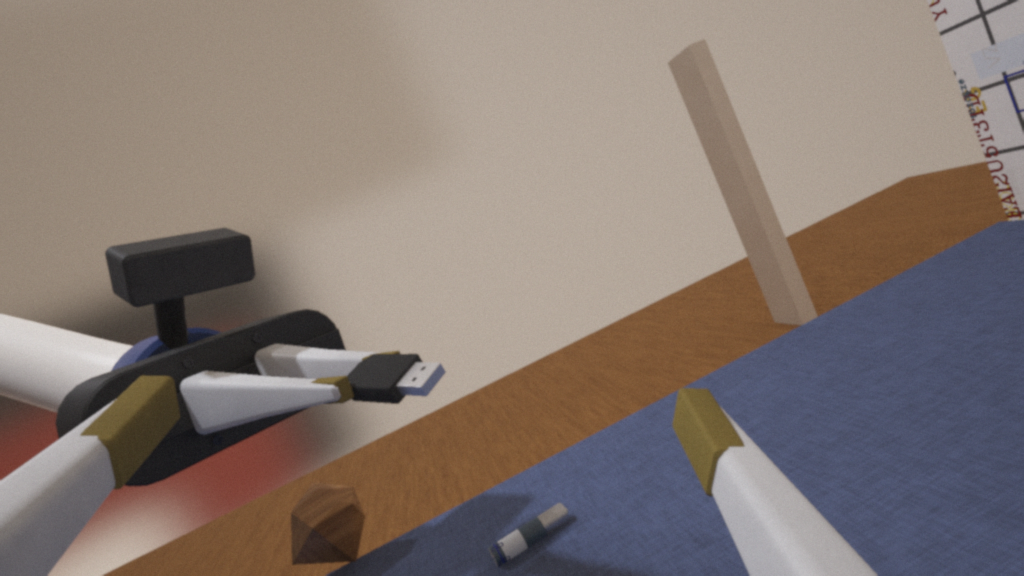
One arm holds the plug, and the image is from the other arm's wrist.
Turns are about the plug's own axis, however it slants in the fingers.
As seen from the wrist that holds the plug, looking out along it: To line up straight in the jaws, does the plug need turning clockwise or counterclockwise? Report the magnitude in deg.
Counterclockwise, 20°
